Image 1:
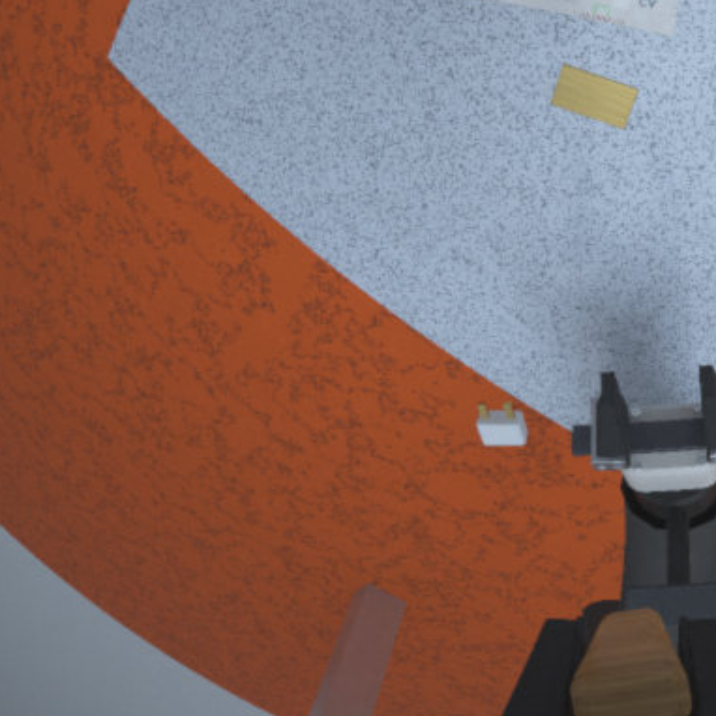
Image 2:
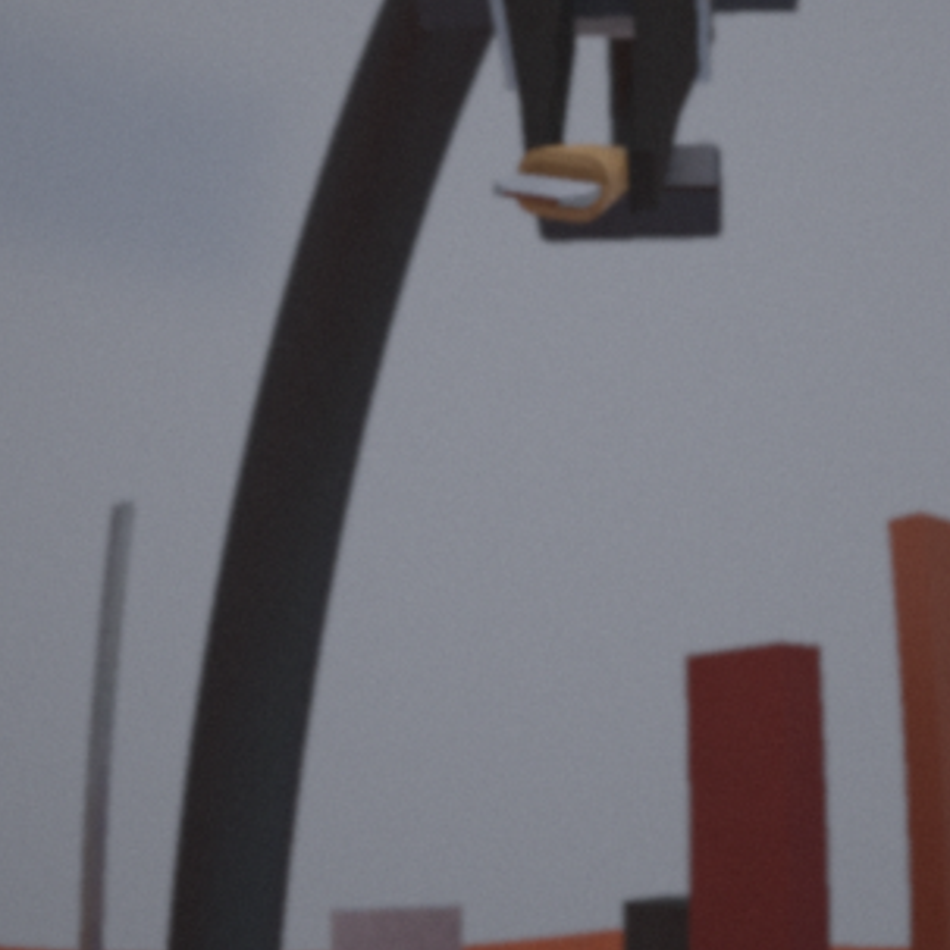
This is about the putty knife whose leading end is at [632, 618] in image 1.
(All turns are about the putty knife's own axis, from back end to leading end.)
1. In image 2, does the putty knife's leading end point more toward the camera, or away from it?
toward
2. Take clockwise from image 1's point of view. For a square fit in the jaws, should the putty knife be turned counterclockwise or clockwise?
clockwise
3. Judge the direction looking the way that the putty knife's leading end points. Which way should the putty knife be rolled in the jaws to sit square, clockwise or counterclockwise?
clockwise
